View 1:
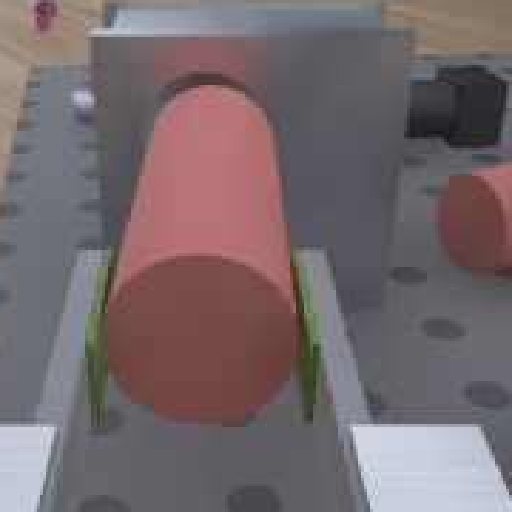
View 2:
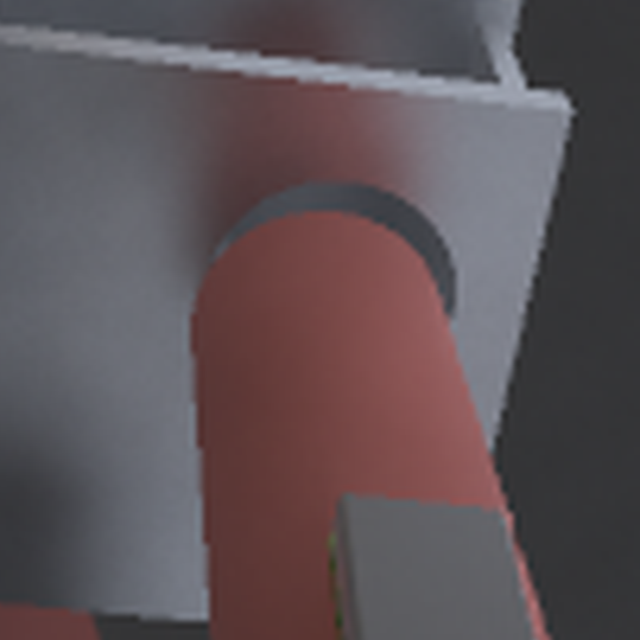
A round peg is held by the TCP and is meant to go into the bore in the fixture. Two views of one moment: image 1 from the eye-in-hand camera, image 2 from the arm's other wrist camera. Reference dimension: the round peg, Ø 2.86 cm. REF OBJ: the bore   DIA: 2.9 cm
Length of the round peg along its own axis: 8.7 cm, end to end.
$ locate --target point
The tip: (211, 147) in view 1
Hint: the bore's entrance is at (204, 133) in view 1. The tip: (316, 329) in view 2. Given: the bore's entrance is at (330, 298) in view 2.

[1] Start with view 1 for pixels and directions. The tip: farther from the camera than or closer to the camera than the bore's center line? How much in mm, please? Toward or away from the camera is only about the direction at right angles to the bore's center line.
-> 1.7 mm farther
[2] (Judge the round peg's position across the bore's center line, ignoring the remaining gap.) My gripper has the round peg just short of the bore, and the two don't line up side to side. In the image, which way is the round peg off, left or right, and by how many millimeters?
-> Right, 1.6 mm
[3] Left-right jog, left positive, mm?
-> 1.6 mm
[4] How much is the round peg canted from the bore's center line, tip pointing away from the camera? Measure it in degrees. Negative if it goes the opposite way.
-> 1
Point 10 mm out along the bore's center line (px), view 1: (204, 148)
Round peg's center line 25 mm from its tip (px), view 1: (209, 186)
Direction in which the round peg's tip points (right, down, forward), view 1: [0.03, -0.49, 0.87]
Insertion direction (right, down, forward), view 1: [0.00, -0.51, 0.86]
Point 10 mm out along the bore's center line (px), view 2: (336, 340)
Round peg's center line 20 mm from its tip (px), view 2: (333, 416)
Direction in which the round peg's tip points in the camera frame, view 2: [-0.06, -0.51, 0.86]
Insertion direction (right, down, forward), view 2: [-0.03, -0.53, 0.84]
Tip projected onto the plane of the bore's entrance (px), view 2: (314, 309)
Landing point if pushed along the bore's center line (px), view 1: (211, 140)
